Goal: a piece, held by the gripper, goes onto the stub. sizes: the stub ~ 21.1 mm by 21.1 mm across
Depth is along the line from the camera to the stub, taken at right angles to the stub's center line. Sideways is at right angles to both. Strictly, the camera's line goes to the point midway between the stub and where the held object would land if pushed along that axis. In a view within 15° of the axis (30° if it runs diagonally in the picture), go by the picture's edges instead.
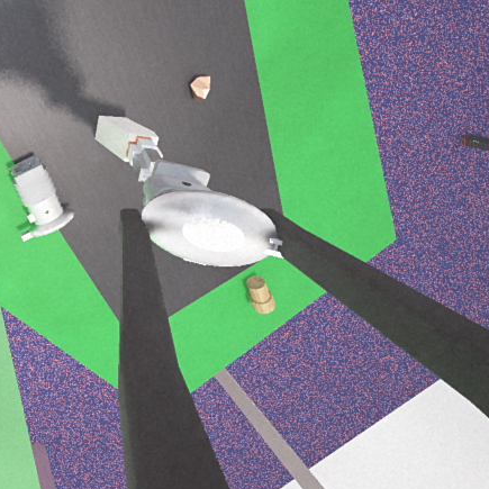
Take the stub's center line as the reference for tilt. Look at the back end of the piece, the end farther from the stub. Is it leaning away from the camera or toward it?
Toward it
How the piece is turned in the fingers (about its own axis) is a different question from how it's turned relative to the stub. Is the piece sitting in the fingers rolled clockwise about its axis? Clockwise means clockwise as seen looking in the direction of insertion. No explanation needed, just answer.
Yes
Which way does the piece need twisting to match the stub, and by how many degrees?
Counterclockwise, 5°
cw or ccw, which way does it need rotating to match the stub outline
ccw
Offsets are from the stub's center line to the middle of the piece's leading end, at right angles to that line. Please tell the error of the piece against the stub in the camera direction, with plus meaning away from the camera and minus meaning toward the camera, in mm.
-2.2 mm
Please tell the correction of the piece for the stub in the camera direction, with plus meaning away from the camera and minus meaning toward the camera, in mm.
+2.2 mm
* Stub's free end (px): (155, 177)
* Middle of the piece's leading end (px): (172, 188)
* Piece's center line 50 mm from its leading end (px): (193, 211)
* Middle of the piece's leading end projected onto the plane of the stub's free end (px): (162, 170)
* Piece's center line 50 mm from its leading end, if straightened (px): (195, 226)
